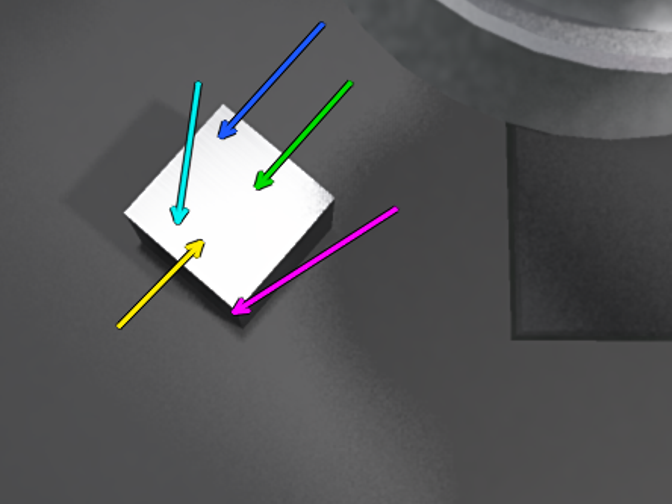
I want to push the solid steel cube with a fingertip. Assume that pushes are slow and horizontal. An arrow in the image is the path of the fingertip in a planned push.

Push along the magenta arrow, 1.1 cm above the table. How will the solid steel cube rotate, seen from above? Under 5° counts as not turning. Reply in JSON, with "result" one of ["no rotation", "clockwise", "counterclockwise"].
{"result": "clockwise"}
